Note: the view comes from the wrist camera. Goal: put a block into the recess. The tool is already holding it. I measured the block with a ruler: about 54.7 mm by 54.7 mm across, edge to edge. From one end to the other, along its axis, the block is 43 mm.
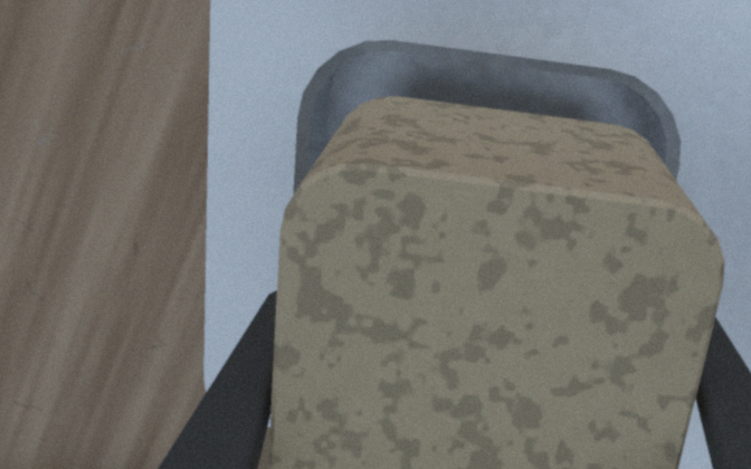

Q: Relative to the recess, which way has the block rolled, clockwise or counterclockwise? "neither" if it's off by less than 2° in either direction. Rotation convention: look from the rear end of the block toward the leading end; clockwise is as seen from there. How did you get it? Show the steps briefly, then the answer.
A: Across its leading end, its midline runs from (330, 247) to (637, 284)
Matched to the recess, that would run from (330, 247) to (637, 284)
So it's rolled about 0°
So: neither

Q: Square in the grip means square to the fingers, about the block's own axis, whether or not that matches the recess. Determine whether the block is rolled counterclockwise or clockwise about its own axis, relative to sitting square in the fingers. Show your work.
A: Across its leading end, its midline runs from (330, 247) to (637, 284)
Square in the fingers, that would run from (330, 266) to (640, 266)
So it's rolled about 7° clockwise
So: clockwise

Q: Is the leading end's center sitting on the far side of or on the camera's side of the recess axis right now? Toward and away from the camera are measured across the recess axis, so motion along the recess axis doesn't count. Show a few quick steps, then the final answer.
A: Leading end at (485, 266), recess at (477, 241)
Gap along the axis ≈ 5.3 mm
Pushed straight in, it lands at (485, 255)
Its miss has a component of 14.2 px away from the camera
Scale that way ≈ 5.3 px/mm
Offset = 14.2 / 5.3 = 2.7 mm
So: far side

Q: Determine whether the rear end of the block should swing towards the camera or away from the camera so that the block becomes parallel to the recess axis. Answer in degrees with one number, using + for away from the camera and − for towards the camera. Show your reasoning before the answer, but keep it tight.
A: Leading end at (485, 266)
30 mm back along its center line: (485, 341)
If it were straight, that would be at (485, 342)
The difference has a component of 0.5 px towards the camera
At about 6.34 px/mm, that's 0.5 / 6.34 = 0.1 mm
Its rear end leans asin(0.1 / 30) = 0° that way
So: 0
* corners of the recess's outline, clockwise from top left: (313, 42), (683, 91), (616, 411), (294, 374)
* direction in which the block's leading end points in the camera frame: [0.00, -0.37, 0.93]
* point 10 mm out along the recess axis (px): (476, 261)
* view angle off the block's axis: 21°
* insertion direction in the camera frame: [0.00, -0.37, 0.93]
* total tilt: 0°
